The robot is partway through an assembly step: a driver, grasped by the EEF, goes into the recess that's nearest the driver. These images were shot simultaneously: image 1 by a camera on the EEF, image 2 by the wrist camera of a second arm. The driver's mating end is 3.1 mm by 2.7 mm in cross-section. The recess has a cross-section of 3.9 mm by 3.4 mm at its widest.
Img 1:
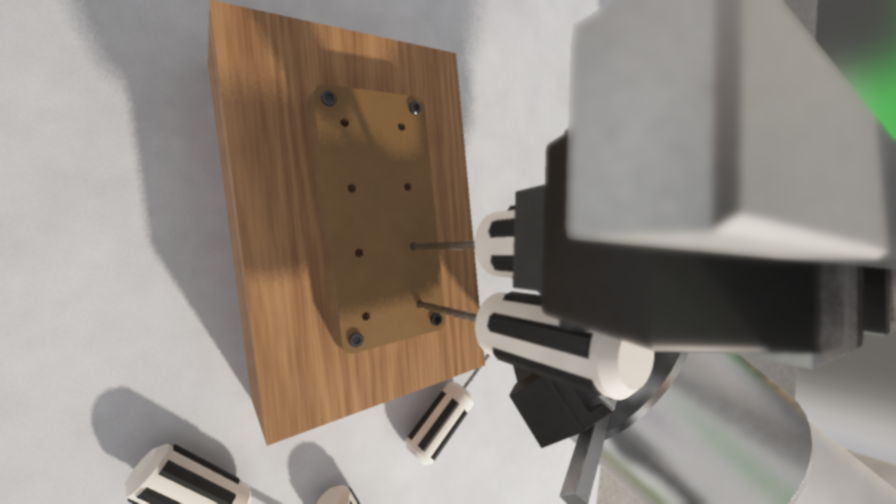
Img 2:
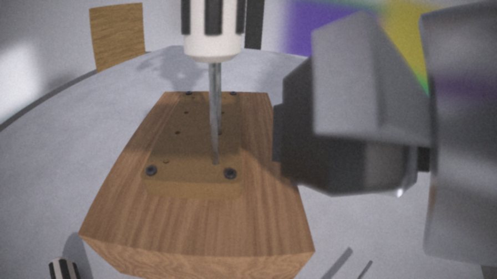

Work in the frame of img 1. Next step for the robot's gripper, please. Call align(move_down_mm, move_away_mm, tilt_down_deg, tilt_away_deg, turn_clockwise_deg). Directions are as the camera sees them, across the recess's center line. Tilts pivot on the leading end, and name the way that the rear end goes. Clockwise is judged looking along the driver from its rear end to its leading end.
align(0.0, 0.1, 0, 0, -9)
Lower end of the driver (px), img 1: (413, 246)
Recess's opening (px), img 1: (413, 246)
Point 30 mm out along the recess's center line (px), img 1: (451, 245)
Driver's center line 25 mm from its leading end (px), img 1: (444, 245)
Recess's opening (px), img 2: (219, 133)
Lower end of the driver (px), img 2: (219, 133)
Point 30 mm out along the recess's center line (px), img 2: (218, 85)
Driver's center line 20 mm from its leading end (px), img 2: (218, 102)
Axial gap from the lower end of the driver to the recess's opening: 0.02 cm
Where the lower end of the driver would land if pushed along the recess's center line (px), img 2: (219, 133)
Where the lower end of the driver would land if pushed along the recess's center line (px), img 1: (413, 246)
